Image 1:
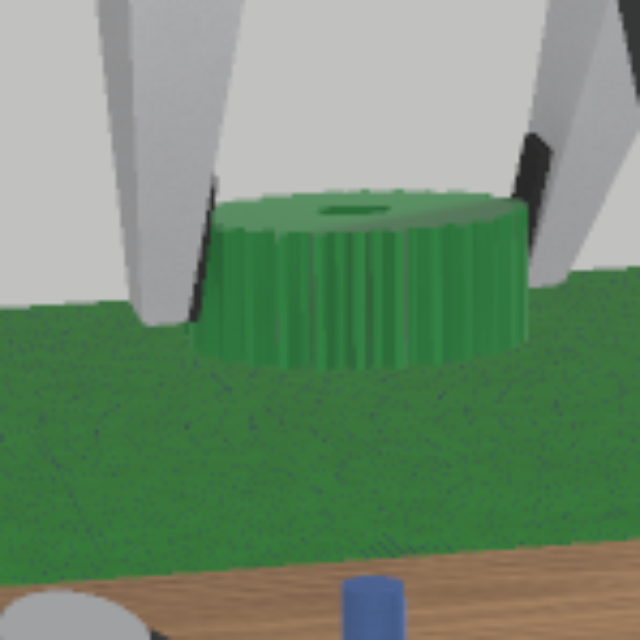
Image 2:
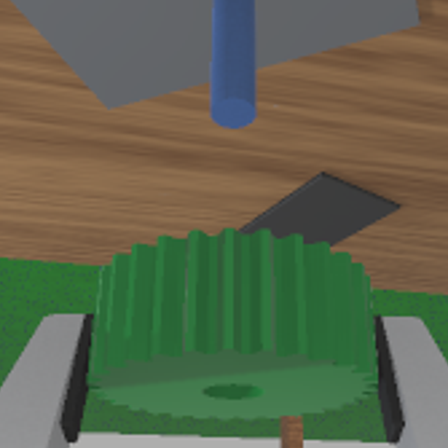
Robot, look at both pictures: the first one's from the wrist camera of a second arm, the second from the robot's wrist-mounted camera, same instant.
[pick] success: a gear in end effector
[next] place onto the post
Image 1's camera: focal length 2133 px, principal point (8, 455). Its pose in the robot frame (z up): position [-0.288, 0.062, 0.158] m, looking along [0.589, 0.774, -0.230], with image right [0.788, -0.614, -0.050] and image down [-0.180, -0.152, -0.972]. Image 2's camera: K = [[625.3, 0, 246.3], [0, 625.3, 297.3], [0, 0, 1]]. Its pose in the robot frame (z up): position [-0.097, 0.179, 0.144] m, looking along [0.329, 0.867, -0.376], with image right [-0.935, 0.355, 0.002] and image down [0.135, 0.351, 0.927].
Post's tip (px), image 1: (372, 584)
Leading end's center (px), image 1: (354, 337)
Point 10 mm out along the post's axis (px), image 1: (372, 520)
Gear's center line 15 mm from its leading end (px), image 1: (353, 237)
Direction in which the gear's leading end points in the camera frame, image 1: [0.05, 0.97, 0.23]
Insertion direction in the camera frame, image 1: [0.05, 0.97, 0.23]
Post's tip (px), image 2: (233, 113)
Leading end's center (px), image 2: (234, 292)
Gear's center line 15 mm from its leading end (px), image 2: (233, 369)
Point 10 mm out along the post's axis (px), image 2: (232, 155)
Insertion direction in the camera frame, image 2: [0.00, -0.93, 0.38]
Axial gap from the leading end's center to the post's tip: 37 mm
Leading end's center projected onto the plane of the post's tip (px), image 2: (235, 127)
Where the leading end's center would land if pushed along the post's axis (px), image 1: (357, 577)
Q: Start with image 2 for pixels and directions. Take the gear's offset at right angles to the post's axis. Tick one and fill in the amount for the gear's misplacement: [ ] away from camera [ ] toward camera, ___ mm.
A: Away from camera, 4 mm
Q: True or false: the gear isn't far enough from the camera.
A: False
